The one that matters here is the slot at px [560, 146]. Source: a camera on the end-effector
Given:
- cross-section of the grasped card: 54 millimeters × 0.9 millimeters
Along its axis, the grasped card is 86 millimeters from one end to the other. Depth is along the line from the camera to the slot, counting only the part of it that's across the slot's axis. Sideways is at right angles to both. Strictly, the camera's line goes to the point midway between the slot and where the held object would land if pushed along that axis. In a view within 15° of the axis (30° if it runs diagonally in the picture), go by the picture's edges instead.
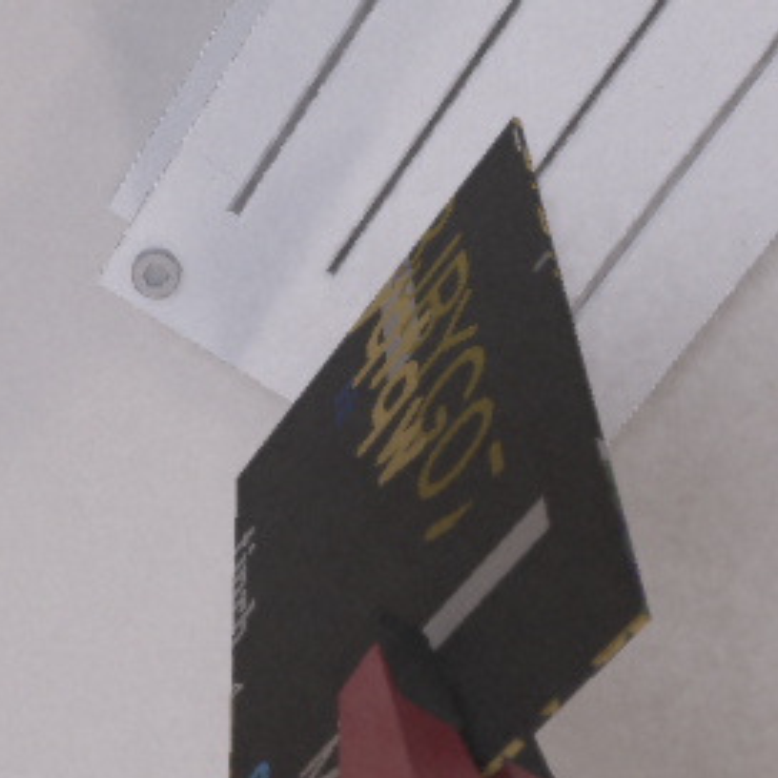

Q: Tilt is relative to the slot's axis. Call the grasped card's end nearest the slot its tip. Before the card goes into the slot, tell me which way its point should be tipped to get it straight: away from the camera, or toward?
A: Away
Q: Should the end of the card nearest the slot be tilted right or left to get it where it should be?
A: left
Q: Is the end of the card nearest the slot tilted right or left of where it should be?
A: right
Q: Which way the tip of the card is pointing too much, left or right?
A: It points too much to the right.
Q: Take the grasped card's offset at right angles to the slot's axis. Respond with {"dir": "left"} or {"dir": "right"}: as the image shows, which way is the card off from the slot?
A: {"dir": "left"}
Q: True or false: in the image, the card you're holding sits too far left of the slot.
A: True
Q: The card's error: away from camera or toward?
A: Away from the camera.
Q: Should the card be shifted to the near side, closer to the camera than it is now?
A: Yes
